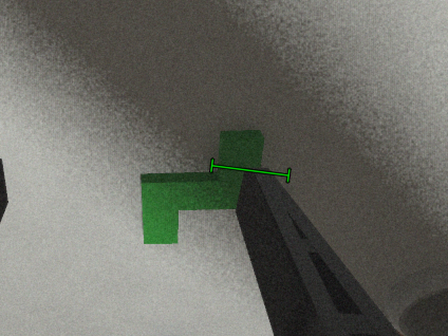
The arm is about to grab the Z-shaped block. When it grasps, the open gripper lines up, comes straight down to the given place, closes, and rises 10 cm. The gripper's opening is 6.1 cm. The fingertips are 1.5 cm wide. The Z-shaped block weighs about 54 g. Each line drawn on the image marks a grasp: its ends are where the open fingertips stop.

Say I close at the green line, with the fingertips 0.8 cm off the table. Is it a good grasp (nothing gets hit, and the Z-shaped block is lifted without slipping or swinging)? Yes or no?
Yes
